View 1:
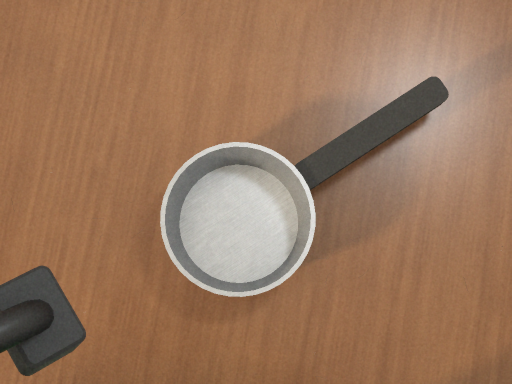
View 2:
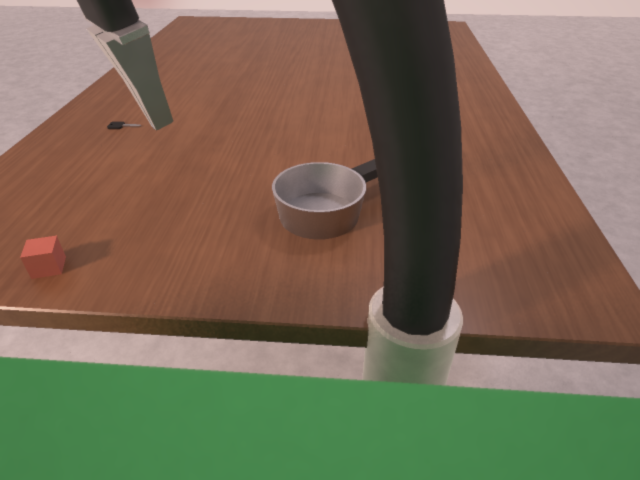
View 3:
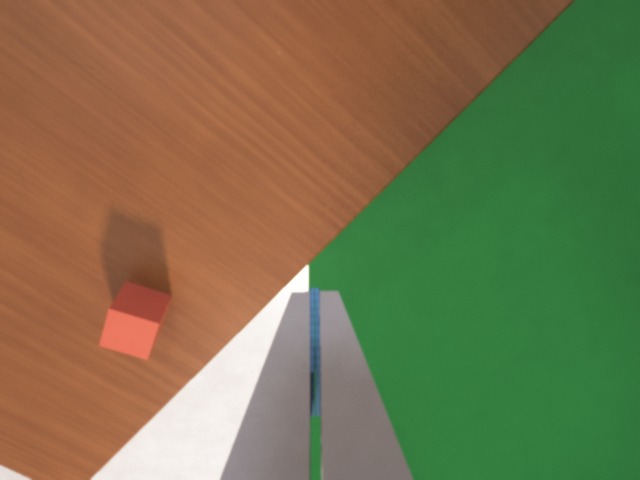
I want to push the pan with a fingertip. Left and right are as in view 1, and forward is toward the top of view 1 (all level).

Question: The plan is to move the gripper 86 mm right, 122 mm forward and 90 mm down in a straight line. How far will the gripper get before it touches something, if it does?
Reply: All the way
